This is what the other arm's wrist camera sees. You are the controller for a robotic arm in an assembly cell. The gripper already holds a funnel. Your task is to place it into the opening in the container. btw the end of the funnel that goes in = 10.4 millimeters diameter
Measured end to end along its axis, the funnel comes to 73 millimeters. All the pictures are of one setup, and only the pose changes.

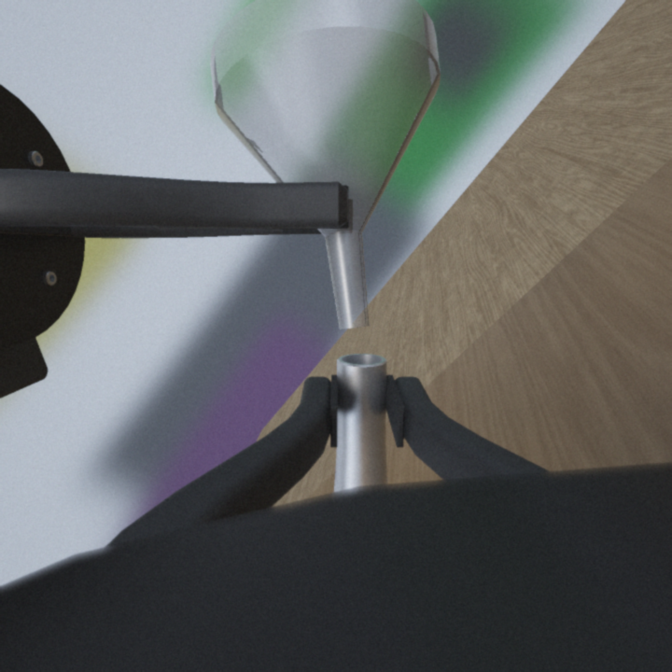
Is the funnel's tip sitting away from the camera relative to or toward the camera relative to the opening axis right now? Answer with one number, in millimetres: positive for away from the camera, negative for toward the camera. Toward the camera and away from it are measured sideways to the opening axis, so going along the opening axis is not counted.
1.3

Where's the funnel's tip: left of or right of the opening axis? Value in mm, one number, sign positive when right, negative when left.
-2.1

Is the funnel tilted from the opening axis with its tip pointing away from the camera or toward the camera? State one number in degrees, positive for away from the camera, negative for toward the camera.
-9

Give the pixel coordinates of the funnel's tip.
(354, 327)

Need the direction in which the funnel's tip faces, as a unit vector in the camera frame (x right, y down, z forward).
[0.12, 0.99, 0.00]

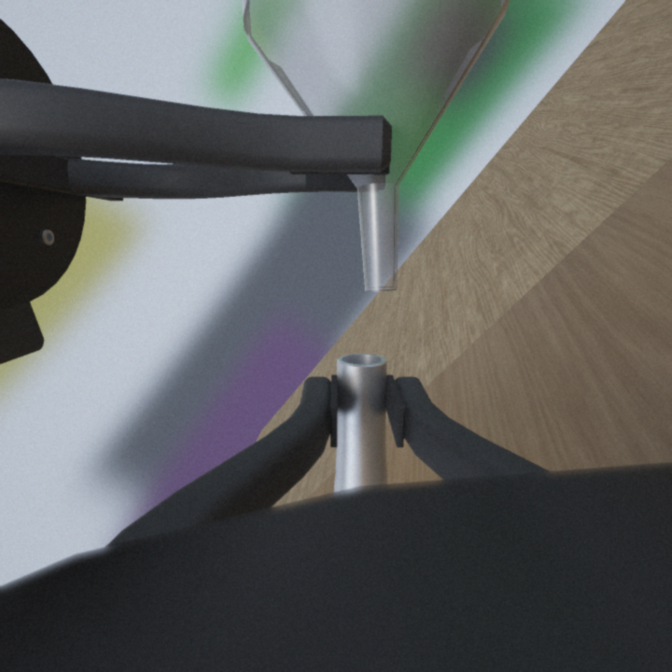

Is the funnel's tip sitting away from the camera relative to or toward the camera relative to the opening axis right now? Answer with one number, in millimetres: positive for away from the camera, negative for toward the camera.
-4.3

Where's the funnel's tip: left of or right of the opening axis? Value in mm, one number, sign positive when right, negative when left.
4.9

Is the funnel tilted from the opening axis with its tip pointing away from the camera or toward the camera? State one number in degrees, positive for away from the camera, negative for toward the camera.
-2

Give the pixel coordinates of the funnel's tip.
(381, 290)

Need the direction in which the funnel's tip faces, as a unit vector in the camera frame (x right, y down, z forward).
[0.05, 0.99, 0.14]

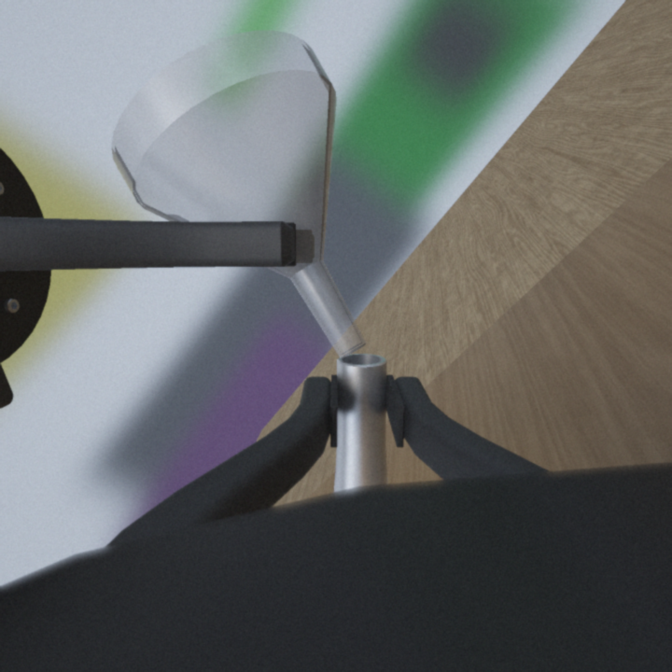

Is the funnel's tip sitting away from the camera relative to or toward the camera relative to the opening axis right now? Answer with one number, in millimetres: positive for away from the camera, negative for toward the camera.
0.2

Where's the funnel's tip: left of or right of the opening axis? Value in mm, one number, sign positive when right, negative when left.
-2.4

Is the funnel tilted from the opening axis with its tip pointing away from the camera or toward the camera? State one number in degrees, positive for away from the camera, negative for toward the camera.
-7

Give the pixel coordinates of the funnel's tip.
(353, 350)

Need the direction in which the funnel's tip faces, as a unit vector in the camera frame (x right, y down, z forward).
[0.50, 0.87, 0.01]

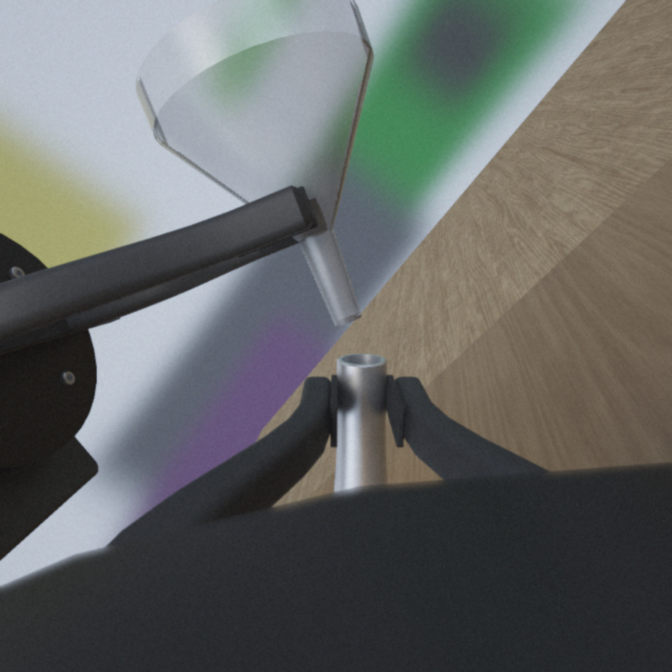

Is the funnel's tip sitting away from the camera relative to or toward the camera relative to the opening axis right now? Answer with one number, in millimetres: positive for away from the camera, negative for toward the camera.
6.4

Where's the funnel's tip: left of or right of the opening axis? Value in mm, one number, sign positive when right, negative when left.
-3.9

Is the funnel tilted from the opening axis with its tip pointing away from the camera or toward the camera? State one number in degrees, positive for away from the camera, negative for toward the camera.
0

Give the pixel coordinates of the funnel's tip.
(348, 320)

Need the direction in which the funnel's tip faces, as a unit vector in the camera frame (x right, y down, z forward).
[0.35, 0.92, 0.14]
